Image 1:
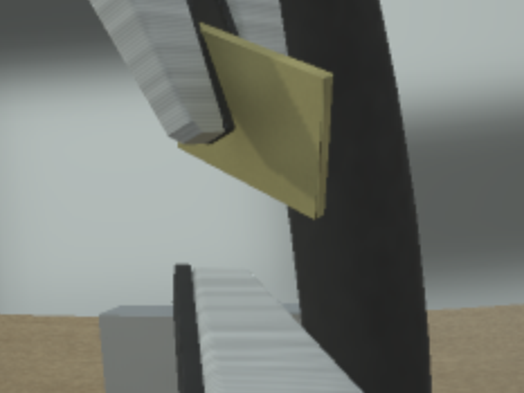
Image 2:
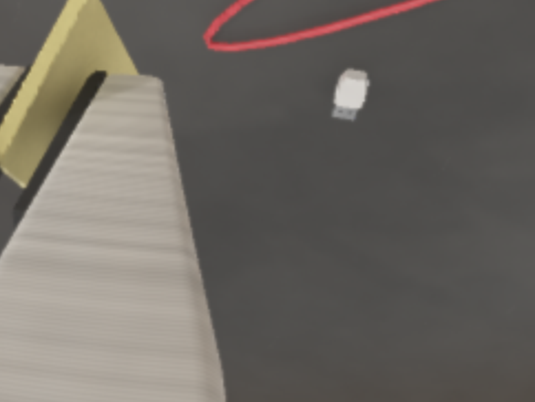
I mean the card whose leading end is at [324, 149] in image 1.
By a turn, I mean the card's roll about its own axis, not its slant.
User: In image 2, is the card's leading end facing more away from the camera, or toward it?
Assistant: away

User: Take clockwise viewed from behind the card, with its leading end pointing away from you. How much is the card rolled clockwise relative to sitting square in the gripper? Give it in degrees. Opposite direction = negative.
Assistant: 20

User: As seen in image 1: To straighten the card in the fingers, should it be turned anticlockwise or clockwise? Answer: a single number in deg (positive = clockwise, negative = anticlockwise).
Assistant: 20

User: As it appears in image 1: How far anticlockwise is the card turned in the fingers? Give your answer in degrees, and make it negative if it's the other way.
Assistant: 20

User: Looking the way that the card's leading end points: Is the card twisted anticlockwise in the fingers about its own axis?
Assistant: no
